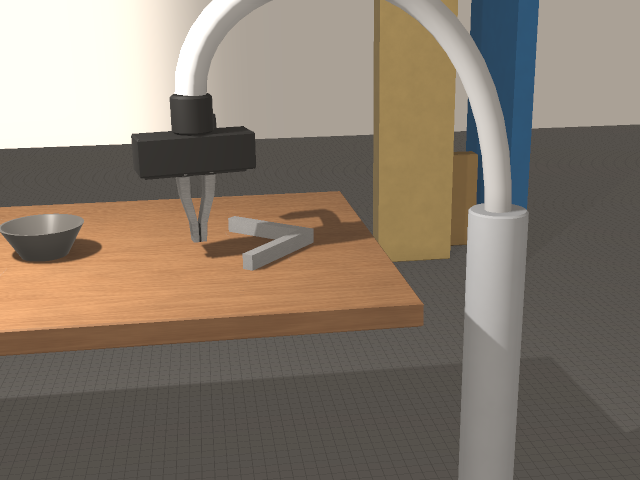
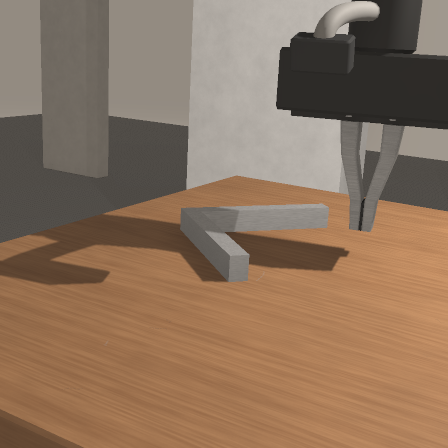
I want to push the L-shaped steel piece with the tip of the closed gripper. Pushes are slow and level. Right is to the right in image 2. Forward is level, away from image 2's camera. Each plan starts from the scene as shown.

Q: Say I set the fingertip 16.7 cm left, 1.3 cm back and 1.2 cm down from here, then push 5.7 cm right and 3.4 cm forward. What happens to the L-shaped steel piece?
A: It slides along with almost no turn.

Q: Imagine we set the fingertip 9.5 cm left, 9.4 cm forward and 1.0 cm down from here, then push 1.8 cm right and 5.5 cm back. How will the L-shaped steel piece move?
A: It slides, and turns clockwise by about 20° (seen from above).

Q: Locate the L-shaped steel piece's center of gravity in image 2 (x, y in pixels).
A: (237, 228)

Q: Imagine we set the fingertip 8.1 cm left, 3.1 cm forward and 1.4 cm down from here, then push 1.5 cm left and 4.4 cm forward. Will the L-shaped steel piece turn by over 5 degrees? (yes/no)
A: yes

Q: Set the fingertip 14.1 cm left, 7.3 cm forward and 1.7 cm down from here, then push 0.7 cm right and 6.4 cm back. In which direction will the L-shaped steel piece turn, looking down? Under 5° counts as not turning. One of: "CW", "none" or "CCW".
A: CCW

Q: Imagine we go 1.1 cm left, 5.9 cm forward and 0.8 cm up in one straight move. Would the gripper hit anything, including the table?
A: No.

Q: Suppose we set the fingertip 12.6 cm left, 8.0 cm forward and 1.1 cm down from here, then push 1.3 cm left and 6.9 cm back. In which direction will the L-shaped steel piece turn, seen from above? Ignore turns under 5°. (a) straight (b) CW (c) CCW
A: c

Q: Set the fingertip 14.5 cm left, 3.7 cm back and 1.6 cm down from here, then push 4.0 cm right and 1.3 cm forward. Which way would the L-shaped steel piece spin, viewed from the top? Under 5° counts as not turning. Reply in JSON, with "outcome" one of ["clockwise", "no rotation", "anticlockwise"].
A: {"outcome": "anticlockwise"}

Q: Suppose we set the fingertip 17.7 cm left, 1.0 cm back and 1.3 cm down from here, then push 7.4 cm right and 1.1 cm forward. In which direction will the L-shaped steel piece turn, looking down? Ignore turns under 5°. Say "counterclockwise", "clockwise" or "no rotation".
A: counterclockwise

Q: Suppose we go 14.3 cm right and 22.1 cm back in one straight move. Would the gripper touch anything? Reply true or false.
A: true
